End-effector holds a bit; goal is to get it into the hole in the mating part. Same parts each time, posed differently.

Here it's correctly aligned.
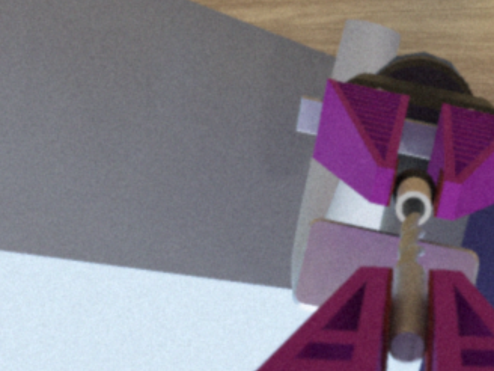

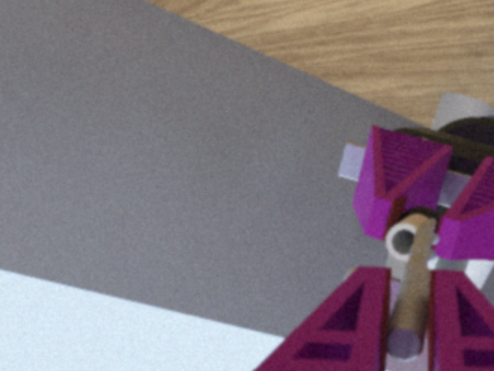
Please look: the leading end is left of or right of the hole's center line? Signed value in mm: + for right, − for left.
5.7
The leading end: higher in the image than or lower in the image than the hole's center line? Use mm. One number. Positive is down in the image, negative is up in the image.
-3.3

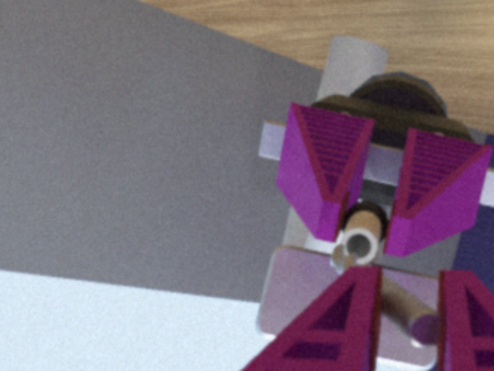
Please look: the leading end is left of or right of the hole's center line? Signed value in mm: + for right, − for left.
-3.6
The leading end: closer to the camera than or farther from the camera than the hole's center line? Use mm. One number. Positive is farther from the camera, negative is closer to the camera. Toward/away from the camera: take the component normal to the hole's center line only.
1.8
